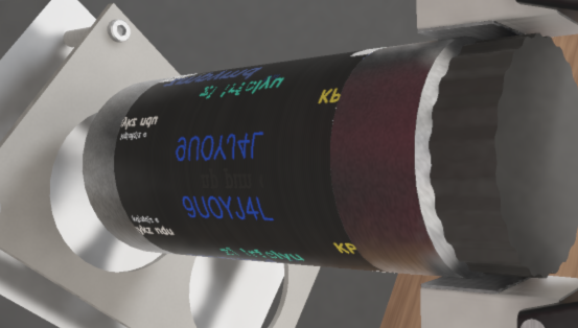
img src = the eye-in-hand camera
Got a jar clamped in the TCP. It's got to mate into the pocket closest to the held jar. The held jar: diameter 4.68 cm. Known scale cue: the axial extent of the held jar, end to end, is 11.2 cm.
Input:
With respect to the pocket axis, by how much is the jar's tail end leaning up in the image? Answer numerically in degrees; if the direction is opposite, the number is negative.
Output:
1
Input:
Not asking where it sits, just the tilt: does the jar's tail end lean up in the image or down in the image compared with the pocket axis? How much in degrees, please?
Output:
up, 1°
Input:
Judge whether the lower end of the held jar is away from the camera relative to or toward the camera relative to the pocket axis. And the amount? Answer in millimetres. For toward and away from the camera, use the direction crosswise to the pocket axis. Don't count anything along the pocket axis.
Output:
toward, 2 mm
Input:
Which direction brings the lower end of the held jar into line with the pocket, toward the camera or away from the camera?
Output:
away
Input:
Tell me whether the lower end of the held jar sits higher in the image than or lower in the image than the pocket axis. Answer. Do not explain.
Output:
higher
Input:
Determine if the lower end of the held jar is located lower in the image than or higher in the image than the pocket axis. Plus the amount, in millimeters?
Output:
higher, 6 mm
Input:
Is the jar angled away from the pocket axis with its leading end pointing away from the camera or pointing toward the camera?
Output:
away
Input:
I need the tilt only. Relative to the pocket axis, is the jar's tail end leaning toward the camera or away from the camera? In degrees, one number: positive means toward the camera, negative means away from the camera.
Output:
3
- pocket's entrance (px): (130, 189)
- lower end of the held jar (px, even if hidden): (159, 166)
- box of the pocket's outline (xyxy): [49, 106, 194, 271]
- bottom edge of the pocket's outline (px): (129, 271)
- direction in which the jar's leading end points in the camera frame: [-0.84, 0.01, 0.54]
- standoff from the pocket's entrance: 15 mm
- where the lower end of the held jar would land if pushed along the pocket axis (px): (123, 167)
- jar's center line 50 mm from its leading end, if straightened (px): (302, 165)
